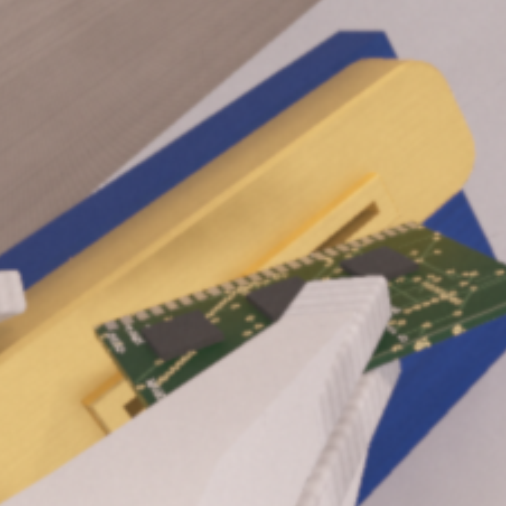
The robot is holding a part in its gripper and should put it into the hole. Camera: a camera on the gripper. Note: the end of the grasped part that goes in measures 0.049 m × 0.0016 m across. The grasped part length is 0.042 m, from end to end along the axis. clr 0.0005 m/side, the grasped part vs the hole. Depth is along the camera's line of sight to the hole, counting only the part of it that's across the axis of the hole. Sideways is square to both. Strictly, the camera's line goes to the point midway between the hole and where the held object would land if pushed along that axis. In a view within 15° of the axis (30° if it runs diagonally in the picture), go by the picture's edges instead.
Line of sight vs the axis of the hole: 31 degrees

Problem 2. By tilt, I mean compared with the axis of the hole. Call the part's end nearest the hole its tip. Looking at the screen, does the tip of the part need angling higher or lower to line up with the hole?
Lower

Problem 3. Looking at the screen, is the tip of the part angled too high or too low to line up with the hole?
Too high

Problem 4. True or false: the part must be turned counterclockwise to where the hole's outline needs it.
True

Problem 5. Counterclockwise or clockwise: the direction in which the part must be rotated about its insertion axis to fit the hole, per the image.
counterclockwise

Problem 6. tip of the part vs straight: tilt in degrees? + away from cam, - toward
+7°

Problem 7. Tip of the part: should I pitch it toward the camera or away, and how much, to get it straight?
Toward, 7°

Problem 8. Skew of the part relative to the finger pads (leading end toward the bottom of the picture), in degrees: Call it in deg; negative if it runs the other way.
1
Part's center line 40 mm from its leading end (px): (378, 353)

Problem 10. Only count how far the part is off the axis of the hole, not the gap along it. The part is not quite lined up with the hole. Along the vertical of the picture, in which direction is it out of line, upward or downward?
Upward

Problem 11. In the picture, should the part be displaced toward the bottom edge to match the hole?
Yes
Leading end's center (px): (267, 273)
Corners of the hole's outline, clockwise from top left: (122, 406), (374, 200), (380, 212), (131, 419)

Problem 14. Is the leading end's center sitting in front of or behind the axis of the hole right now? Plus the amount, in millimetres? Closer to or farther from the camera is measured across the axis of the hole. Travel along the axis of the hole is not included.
In front, 6.5 mm

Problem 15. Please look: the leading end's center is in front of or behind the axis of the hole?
In front
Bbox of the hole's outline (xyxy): [122, 200, 380, 419]
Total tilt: 11 degrees
